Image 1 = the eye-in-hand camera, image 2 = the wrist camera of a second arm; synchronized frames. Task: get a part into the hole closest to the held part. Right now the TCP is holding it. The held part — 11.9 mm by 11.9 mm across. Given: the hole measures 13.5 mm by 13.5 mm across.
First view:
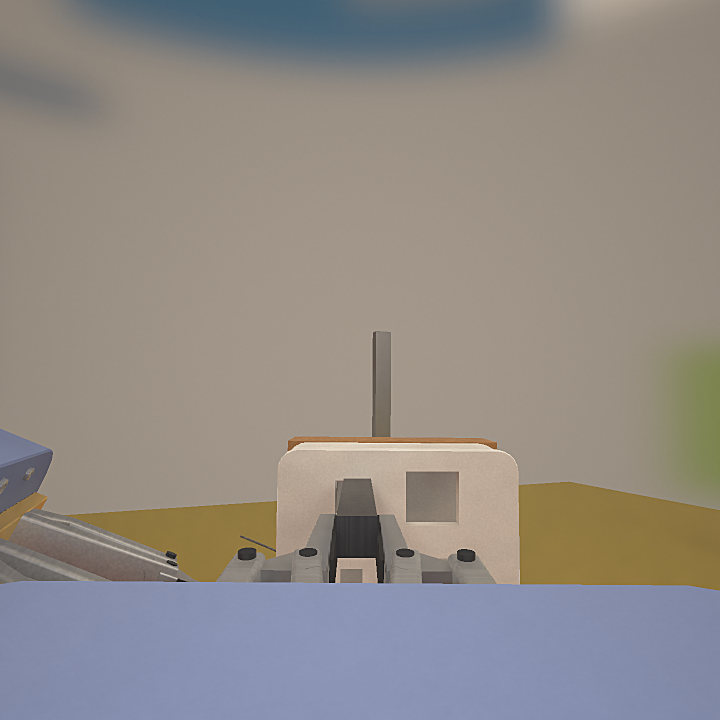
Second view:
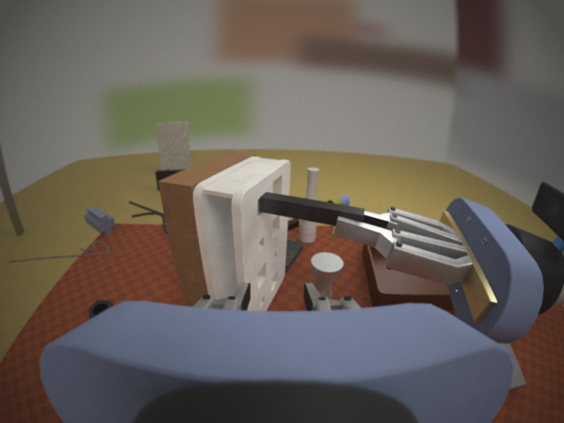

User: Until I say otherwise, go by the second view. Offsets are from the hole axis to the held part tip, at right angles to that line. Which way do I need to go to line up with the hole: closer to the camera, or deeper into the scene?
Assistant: Closer to the camera.
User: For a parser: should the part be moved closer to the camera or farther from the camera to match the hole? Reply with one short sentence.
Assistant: It should be moved closer to the camera.
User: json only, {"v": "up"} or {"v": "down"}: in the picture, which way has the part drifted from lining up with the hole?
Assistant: {"v": "up"}
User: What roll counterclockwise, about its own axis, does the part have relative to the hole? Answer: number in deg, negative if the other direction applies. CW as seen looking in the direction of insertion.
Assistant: 0
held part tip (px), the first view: (357, 492)
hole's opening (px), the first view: (352, 497)
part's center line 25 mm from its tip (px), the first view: (357, 503)
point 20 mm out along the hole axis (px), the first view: (351, 507)
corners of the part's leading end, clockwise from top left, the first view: (343, 478), (371, 478), (370, 506), (343, 506)
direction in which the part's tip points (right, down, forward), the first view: [0.00, 0.08, 1.00]
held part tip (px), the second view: (262, 201)
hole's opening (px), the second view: (261, 205)
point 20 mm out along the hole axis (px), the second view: (286, 210)
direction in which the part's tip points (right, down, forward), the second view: [-0.94, -0.18, 0.29]
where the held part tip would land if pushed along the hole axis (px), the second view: (262, 201)
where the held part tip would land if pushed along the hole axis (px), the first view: (357, 492)
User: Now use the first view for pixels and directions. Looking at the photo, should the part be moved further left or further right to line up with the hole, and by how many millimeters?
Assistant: Further left, 2.1 mm
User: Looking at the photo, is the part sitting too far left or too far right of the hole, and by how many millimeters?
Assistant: Too far right, 2.1 mm
